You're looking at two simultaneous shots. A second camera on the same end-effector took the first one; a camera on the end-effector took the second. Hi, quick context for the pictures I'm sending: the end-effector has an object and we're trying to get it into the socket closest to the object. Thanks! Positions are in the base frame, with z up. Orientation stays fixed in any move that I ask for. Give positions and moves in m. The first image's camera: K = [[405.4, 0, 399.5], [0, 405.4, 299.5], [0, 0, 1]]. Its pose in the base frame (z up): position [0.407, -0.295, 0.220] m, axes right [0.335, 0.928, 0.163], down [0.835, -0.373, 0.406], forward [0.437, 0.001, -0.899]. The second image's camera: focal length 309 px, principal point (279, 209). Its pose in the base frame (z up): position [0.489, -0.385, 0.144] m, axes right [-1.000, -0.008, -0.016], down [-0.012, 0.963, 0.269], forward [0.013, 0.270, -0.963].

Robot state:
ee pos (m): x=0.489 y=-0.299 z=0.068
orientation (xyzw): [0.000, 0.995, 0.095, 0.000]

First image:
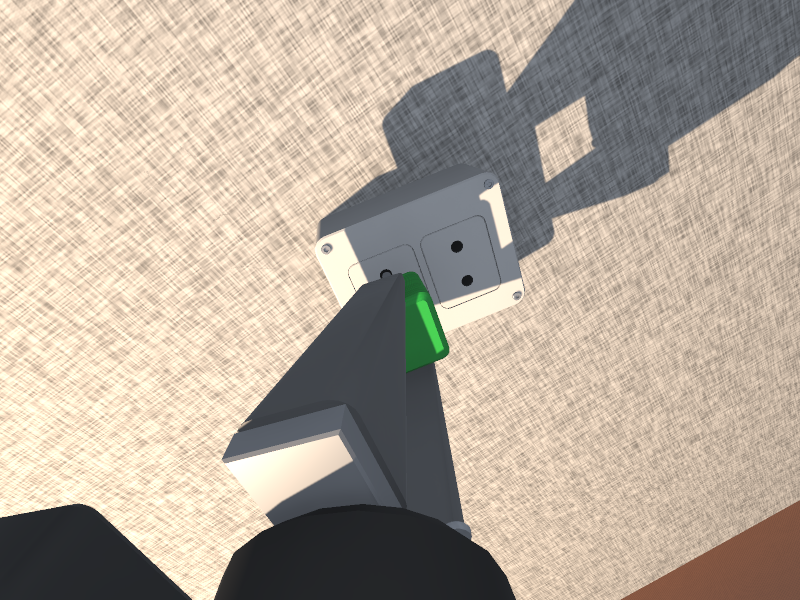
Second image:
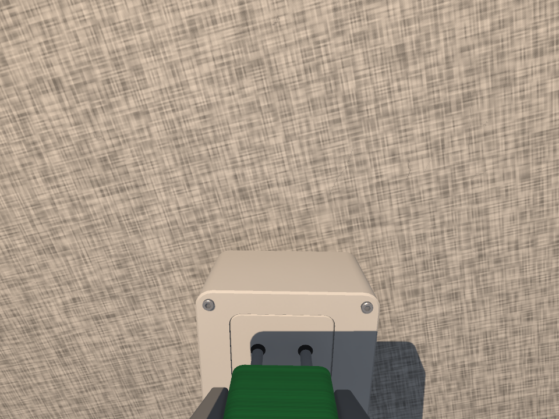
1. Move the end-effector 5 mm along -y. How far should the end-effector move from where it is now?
x=0.000 y=-0.005 z=0.000
